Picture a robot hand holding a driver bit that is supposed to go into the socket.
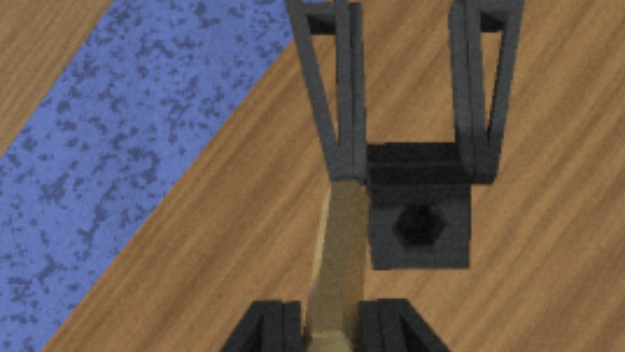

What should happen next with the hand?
Swing the driver bit's rear end 4° right, pivoting on its tip. Twist it 6° clockwise, as seen from its rear end. Shift the driver bit 10.2 mm right and 7.6 mm away from the camera. Then push it straight in.
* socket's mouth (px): (421, 228)
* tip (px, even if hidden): (346, 199)
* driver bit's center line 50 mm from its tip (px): (330, 347)
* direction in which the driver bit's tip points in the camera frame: [0.09, -0.26, 0.96]
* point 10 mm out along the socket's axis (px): (428, 252)
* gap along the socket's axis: 2.3 mm
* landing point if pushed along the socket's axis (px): (345, 193)
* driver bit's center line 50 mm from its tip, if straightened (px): (363, 345)
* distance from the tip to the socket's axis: 12.8 mm
